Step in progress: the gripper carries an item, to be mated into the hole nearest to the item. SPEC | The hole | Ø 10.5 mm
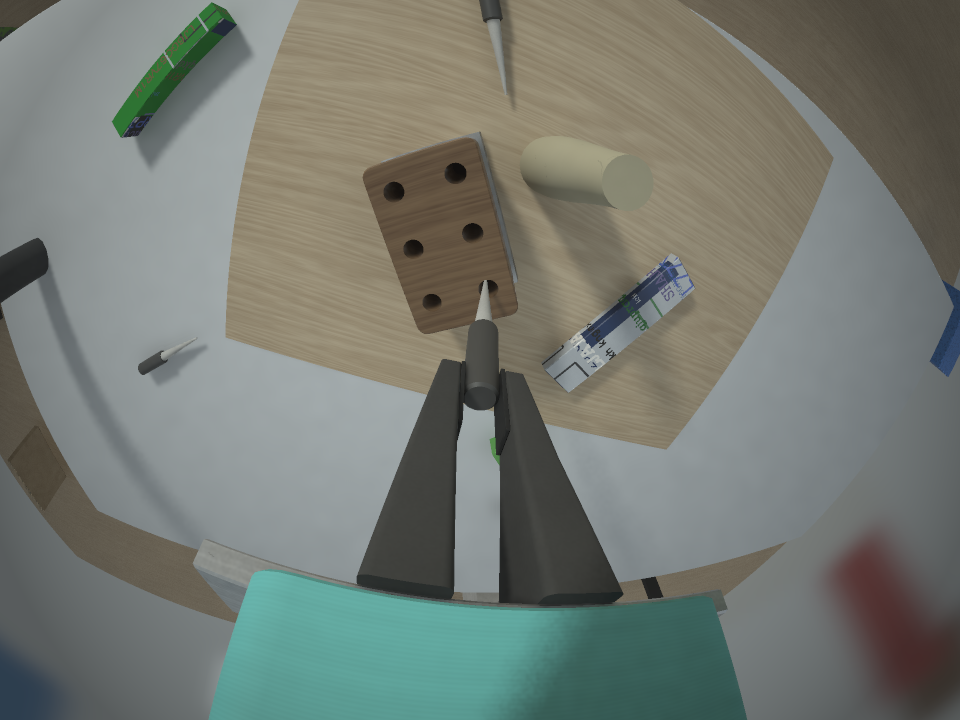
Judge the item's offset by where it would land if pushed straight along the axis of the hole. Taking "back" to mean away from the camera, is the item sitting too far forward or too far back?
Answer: too far forward

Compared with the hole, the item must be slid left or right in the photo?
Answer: Right

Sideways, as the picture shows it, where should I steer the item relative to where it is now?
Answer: Further right

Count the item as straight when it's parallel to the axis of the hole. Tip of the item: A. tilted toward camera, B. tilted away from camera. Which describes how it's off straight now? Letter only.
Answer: A

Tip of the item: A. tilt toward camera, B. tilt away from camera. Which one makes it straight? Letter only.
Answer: B
